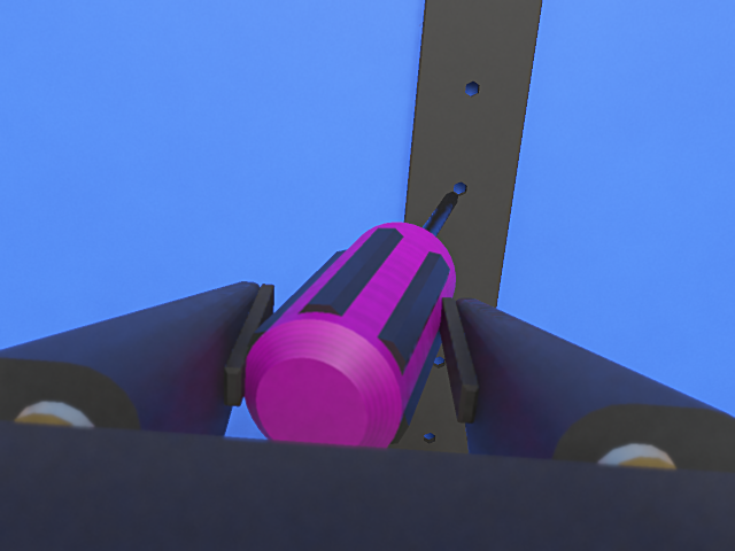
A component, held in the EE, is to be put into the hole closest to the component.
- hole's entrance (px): (460, 188)
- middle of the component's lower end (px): (452, 197)
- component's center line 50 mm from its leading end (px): (409, 262)
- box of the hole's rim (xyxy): [453, 181, 467, 195]
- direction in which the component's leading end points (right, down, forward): [0.26, -0.32, 0.91]
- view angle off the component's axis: 15 degrees
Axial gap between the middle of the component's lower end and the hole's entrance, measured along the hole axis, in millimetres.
Hard to tell when looking along the axis: about 14 to 34 mm. A look from the side would help.
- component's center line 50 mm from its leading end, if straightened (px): (481, 267)
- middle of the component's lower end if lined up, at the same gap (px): (470, 208)
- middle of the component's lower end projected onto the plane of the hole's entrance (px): (444, 179)
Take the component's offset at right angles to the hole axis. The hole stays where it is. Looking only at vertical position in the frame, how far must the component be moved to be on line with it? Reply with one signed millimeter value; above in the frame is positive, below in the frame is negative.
-2.7 mm
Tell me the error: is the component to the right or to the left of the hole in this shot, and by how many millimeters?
To the left, 4.5 millimeters
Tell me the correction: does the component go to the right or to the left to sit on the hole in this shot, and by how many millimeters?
To the right, 4.5 millimeters
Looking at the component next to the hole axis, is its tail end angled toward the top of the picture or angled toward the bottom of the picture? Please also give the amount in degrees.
0 degrees
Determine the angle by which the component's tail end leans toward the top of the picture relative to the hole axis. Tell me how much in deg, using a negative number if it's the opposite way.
0
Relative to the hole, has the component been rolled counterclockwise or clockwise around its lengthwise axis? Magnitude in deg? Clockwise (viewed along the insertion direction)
0 degrees
